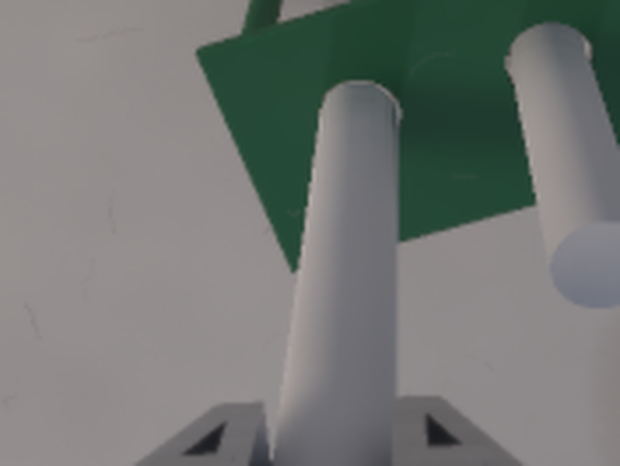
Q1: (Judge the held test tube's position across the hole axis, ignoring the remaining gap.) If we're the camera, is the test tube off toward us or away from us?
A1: toward us
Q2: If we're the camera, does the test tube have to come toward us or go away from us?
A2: away from us
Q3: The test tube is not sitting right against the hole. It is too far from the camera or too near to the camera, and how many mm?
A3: Too near to the camera, by 0.9 mm.
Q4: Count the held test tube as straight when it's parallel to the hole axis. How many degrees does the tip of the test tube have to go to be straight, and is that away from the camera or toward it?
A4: 3.3°, toward the camera
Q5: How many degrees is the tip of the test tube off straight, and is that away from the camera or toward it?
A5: 3.3°, away from the camera
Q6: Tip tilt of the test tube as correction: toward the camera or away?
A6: As correction, the tip should be tilted 3.3° toward the camera.
